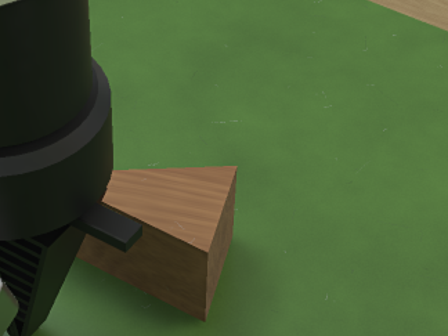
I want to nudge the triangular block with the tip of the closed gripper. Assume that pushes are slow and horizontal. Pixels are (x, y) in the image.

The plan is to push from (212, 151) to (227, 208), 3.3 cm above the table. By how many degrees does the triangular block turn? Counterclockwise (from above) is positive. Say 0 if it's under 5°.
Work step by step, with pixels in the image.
In the image, it goes mostly down.
The center of mass is at (162, 232). Projected to the push's height, it's at (162, 215).
The push's line passes right of the center of mass.
Pushing down, right of the center of mass, turns it clockwise.
Answer: -31
